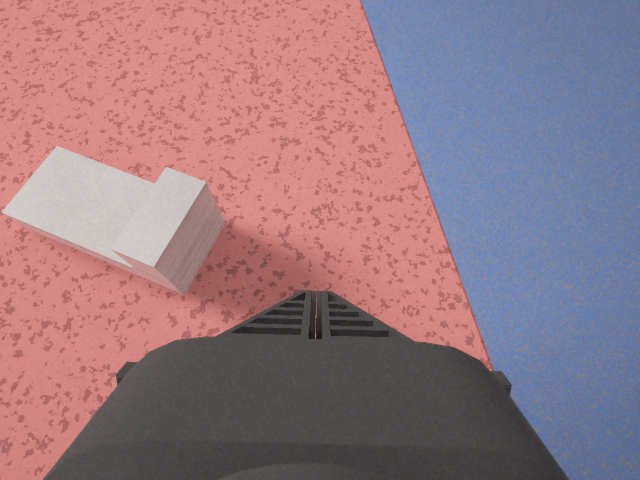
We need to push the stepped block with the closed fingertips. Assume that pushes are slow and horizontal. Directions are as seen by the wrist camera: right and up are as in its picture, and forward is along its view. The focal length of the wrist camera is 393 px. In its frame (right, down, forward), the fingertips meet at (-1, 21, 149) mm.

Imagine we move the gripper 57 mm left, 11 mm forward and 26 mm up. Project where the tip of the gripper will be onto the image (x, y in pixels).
(176, 227)

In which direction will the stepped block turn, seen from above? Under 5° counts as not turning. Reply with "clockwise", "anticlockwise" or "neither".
neither
